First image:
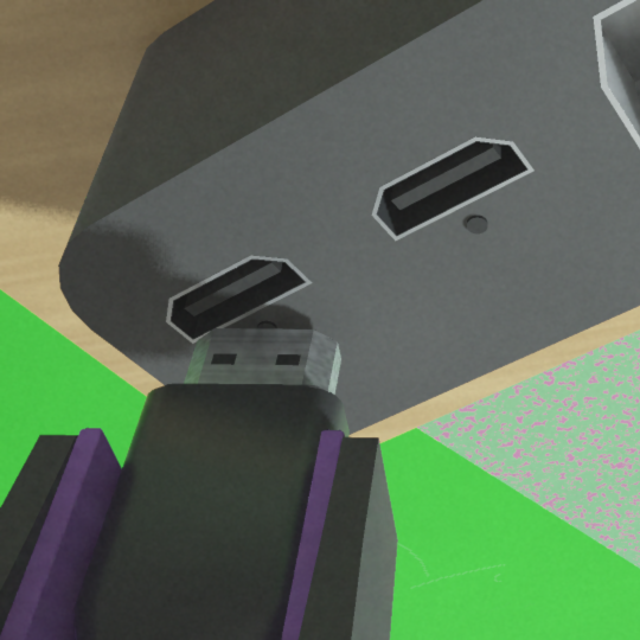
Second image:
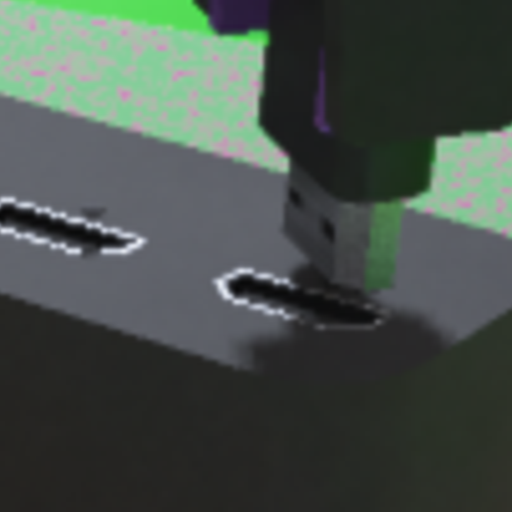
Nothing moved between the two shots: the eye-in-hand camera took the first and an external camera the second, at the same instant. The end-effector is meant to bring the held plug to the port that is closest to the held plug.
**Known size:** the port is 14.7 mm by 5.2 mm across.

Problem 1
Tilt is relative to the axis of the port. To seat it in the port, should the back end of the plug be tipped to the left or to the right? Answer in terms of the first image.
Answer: right
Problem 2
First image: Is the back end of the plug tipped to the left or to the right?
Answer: left
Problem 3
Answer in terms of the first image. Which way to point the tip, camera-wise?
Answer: Away from the camera.
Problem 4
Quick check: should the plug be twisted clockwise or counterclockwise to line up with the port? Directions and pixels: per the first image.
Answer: counterclockwise
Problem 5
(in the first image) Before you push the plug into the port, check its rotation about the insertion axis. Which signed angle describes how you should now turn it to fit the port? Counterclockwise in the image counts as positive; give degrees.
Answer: +30°
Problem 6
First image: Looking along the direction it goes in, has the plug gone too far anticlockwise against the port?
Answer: No
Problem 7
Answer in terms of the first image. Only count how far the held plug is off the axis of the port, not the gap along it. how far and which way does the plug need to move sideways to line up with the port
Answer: 4 mm left
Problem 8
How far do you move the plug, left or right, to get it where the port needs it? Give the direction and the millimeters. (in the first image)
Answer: 4 mm left
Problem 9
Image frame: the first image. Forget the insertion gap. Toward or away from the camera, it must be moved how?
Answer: Toward the camera
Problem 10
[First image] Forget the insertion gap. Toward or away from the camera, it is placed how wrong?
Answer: Too far away from the camera
